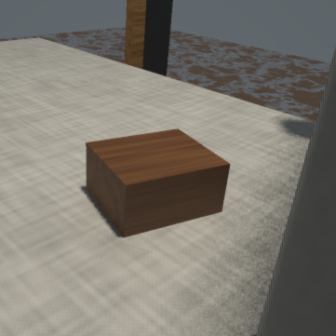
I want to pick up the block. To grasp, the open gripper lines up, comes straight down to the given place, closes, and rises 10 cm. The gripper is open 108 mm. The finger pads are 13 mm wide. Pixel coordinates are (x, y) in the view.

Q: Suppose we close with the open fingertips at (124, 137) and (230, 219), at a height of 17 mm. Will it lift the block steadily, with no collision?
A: Yes.
